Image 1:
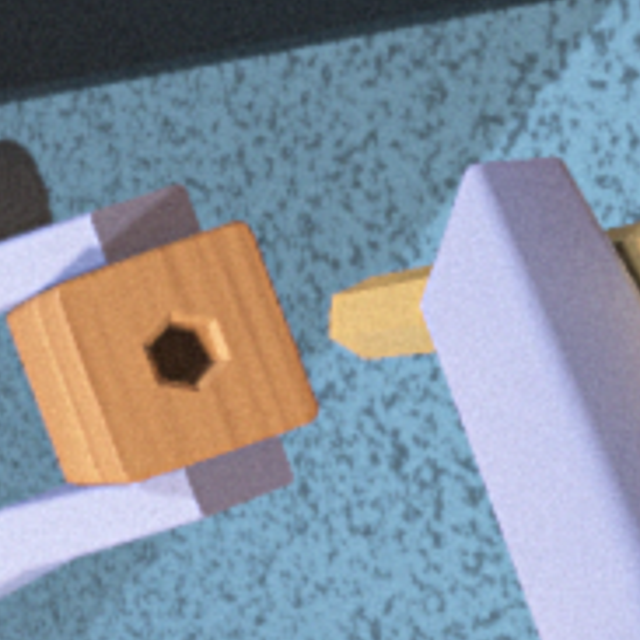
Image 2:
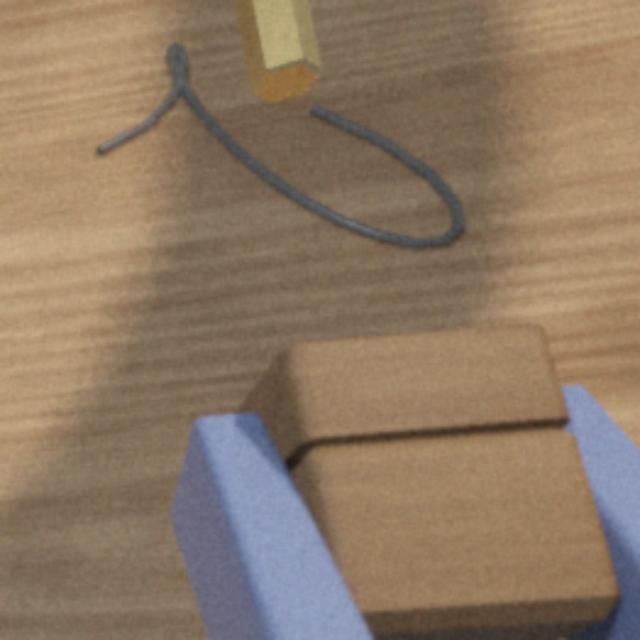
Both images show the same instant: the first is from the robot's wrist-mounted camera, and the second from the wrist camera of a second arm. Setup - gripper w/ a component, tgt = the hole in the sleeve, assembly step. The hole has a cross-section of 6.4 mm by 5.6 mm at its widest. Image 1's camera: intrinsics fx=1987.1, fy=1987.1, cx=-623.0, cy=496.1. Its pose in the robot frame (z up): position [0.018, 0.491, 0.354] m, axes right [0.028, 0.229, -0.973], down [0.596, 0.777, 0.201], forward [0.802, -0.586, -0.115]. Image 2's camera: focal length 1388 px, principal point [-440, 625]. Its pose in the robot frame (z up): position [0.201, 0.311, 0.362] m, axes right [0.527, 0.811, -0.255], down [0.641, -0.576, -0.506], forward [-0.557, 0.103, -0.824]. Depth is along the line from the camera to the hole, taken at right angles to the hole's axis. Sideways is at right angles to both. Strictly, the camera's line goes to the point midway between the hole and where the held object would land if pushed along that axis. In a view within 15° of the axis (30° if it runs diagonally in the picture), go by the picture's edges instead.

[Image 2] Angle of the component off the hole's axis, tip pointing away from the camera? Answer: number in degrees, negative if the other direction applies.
-2
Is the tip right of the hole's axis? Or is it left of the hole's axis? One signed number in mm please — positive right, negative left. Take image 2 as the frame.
-0.4
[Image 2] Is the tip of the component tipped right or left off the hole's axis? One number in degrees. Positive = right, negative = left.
-1
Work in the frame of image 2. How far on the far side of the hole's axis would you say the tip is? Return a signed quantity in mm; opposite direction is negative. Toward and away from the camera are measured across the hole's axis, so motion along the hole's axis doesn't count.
3.8
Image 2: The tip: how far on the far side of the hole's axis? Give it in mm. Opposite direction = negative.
3.8
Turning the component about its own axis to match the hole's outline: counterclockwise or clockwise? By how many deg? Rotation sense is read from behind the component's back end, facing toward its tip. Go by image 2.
22° counterclockwise
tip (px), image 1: [365, 318]
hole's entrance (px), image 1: [186, 351]
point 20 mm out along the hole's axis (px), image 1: [254, 333]
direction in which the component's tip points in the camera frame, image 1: [0.09, -0.03, 1.00]
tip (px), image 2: [286, 84]
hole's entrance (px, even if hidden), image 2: [364, 386]
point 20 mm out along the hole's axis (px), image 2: [316, 185]
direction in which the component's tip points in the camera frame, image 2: [0.00, 0.95, -0.33]
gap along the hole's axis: 33.6 mm
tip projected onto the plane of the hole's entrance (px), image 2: [363, 404]
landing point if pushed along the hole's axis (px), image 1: [230, 352]
